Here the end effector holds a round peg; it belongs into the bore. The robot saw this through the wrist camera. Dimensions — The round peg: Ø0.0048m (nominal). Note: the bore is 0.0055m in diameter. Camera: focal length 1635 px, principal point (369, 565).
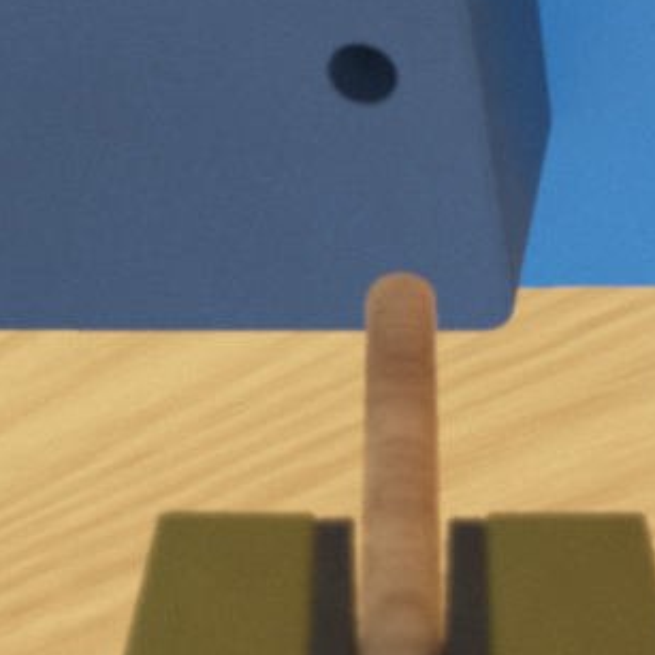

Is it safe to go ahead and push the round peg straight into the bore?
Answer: No. Swing the round peg's rear end 9.3° left and 5.7° away from the camera, pivoting on its tip. Move the round peg 7.3 mm left. Then slide it straight in.
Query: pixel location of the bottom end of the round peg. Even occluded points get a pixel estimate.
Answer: (400, 296)
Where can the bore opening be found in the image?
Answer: (361, 75)
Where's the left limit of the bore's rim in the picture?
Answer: (327, 65)
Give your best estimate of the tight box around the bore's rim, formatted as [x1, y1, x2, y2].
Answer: [327, 45, 396, 105]
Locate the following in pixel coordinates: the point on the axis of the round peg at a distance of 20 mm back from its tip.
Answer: (400, 506)
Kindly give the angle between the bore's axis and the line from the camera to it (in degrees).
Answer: 37.5
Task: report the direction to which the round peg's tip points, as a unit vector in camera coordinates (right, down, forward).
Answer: [0.01, -0.76, 0.65]
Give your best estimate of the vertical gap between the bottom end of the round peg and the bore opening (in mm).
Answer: 21.7
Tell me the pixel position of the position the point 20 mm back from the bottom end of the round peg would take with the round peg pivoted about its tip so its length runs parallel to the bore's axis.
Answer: (343, 515)
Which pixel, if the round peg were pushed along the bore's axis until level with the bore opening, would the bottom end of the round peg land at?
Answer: (451, 106)
